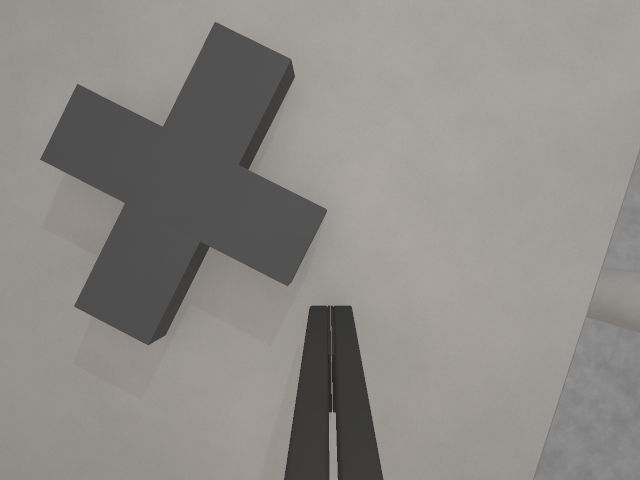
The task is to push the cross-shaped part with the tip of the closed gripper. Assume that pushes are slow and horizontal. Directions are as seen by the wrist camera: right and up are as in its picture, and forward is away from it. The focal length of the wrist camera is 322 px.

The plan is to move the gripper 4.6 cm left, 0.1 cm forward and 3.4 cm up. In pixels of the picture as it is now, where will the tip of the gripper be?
[199, 230]

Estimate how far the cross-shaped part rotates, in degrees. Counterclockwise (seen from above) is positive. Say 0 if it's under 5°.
0
